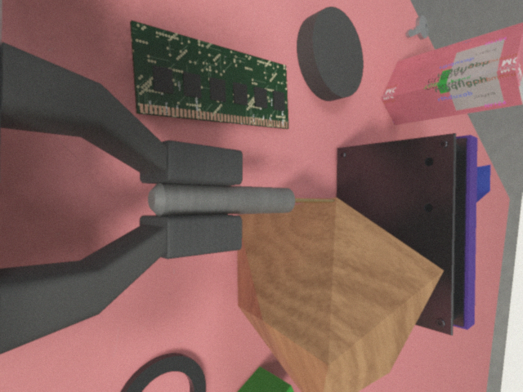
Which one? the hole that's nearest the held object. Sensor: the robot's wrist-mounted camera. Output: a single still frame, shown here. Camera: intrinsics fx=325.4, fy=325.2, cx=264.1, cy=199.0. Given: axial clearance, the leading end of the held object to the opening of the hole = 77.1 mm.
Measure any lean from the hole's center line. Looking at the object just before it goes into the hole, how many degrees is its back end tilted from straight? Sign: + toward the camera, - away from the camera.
-2°
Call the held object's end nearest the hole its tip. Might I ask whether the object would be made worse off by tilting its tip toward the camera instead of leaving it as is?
Yes
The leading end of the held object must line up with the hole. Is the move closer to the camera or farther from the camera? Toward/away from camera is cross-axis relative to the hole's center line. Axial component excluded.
closer
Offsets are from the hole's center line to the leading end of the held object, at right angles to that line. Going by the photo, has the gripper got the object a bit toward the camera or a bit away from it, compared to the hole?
A bit away from the camera, 7.2 mm.
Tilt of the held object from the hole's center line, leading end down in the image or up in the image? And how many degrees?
0°
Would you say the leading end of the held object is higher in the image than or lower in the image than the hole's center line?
higher
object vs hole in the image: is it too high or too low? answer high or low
high
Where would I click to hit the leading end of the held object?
(335, 200)
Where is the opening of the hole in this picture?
(428, 207)
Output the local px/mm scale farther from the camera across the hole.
1.9
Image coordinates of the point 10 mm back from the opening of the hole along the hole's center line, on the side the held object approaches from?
(420, 208)
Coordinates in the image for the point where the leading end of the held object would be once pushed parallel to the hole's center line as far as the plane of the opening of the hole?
(415, 201)
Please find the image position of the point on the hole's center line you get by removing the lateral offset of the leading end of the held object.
(350, 209)
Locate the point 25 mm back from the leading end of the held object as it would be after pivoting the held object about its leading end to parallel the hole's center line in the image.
(294, 200)
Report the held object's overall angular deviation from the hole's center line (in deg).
2
